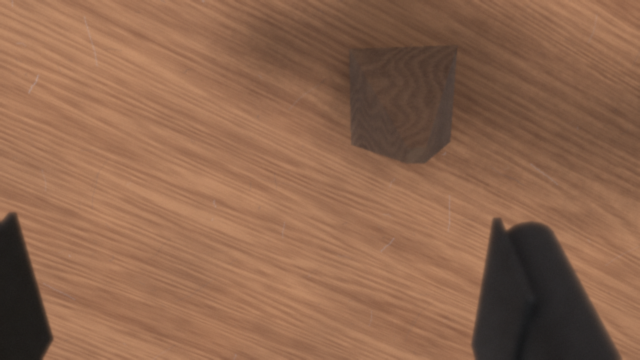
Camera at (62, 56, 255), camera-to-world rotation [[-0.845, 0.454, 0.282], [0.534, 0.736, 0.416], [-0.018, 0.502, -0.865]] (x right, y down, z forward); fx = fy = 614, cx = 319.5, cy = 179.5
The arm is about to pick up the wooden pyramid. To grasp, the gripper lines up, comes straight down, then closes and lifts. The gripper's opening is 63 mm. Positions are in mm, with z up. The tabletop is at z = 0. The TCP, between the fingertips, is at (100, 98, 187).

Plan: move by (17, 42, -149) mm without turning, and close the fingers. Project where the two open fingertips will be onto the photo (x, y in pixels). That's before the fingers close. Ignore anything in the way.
(243, 124) and (405, 125)

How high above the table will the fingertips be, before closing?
39 mm

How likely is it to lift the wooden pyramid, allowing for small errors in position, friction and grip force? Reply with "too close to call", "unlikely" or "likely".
unlikely

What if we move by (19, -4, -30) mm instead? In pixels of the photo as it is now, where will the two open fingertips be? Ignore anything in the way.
(13, 203) and (343, 207)
